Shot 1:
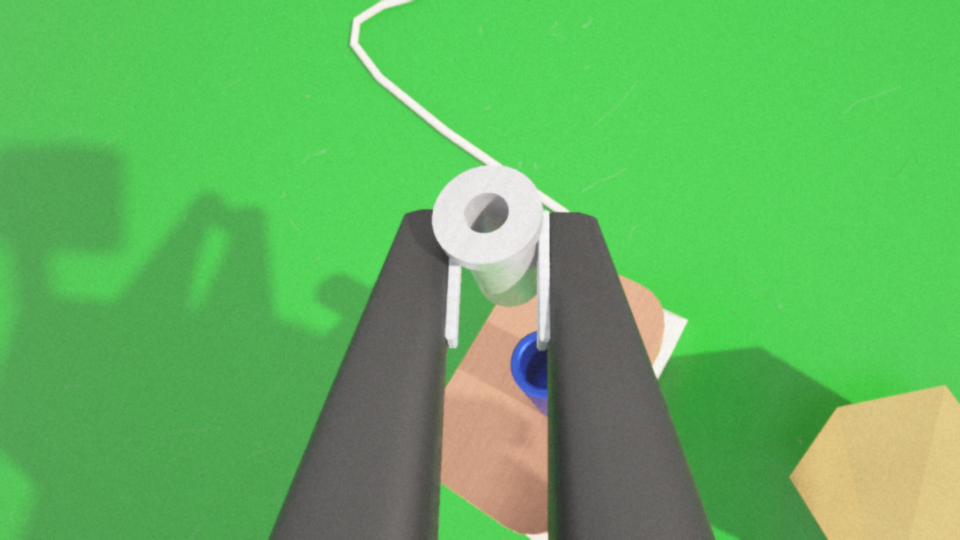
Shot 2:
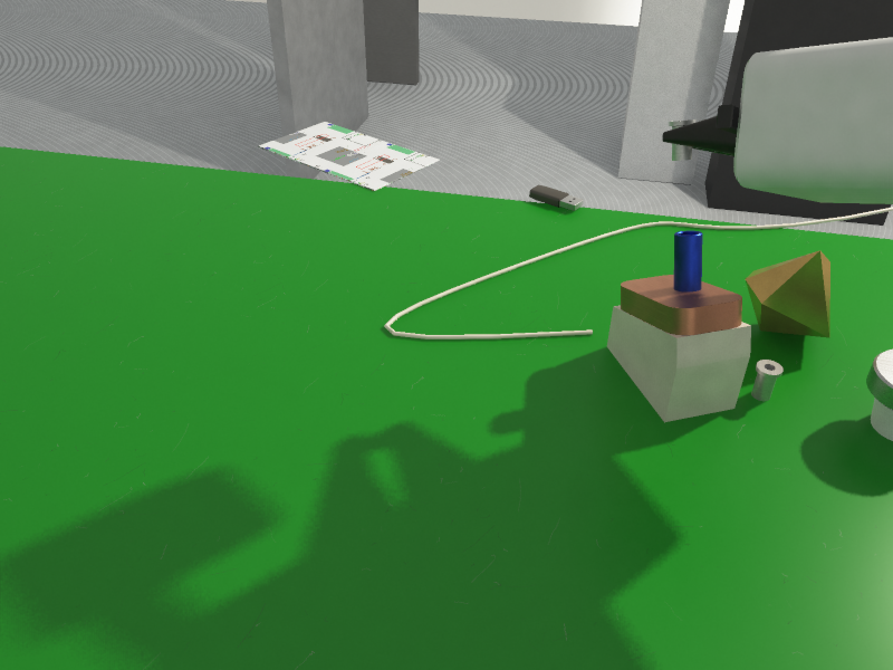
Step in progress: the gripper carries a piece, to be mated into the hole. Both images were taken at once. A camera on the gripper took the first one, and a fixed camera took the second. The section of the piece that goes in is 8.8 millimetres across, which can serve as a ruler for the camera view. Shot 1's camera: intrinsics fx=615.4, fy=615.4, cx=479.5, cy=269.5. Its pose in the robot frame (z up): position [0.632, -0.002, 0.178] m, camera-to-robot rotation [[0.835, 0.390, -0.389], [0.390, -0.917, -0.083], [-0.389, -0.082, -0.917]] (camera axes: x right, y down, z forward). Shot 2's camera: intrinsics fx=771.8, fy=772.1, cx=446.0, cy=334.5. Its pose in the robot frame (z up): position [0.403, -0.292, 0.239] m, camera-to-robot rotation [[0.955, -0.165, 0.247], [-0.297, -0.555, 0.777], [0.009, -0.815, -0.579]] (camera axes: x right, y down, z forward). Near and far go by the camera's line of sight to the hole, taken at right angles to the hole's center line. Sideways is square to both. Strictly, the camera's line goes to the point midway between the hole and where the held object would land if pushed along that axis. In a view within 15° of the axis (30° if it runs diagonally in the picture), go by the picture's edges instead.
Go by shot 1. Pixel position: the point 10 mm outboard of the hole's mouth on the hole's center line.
[535, 348]

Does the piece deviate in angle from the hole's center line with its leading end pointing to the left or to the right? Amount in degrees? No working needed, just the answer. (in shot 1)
2° left

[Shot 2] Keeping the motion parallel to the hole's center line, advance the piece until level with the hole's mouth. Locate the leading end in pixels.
[681, 232]

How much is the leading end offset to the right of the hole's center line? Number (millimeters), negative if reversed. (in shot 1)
2

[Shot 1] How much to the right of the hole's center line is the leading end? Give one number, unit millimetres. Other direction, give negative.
2

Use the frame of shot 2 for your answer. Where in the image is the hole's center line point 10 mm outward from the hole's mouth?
[688, 211]

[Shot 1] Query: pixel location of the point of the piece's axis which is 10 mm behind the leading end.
[497, 242]

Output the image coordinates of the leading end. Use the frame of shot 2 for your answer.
[682, 159]

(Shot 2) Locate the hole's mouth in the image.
[688, 233]

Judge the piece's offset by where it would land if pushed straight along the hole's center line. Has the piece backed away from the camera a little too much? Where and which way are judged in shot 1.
Yes

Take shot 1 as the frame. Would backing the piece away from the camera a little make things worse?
Yes

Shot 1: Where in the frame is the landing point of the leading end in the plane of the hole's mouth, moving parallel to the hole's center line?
[545, 342]

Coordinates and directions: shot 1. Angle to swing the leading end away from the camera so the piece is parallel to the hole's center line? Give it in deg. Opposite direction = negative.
1

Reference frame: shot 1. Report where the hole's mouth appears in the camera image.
[544, 362]

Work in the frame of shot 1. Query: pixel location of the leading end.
[511, 275]

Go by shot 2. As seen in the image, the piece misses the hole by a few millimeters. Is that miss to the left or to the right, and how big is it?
To the left, 3 mm

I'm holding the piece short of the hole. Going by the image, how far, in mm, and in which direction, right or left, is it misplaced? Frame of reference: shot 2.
3 mm, left

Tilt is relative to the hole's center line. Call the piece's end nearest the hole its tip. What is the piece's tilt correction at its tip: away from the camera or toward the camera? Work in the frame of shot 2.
The tip needs 2° away from the camera.

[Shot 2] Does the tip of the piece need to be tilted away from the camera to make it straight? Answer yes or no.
yes
